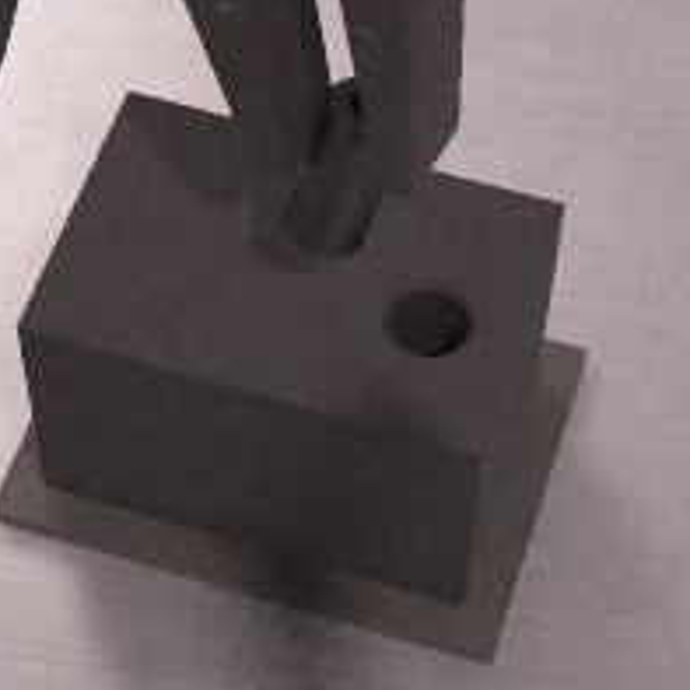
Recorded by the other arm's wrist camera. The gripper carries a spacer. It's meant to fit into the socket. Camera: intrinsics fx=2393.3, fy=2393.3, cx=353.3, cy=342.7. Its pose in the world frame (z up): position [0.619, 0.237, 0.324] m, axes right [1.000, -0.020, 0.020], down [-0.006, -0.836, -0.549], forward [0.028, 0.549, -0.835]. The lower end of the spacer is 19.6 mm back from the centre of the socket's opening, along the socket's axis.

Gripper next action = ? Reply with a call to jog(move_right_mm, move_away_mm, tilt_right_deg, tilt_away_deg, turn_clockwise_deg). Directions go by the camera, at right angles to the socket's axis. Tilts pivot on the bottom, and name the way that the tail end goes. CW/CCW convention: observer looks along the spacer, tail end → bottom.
jog(14.9, -0.5, -14, -9, 0)
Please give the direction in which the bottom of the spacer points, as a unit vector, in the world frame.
[-0.25, -0.13, -0.96]
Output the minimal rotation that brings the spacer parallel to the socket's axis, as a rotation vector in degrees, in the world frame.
[8, -14, 0]
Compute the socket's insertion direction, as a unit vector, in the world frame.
[0.00, 0.00, -1.00]
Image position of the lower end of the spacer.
(324, 227)
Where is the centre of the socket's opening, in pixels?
(429, 318)
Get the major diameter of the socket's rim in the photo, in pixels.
81 px
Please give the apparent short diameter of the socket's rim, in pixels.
67 px
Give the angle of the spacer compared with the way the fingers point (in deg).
25°
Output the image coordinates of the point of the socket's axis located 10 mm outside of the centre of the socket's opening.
(433, 277)
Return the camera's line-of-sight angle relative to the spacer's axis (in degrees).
46°
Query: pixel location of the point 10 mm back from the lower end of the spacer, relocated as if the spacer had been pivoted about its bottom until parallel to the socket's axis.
(324, 181)
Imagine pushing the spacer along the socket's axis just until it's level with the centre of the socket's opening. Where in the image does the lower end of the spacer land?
(322, 310)
